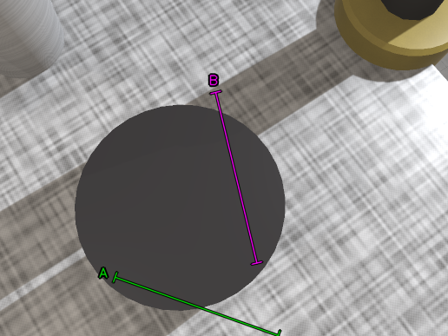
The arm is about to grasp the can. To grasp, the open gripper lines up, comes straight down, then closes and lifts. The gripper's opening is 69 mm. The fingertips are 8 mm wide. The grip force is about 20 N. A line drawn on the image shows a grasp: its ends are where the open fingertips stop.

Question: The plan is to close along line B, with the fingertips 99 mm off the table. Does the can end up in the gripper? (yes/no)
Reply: no
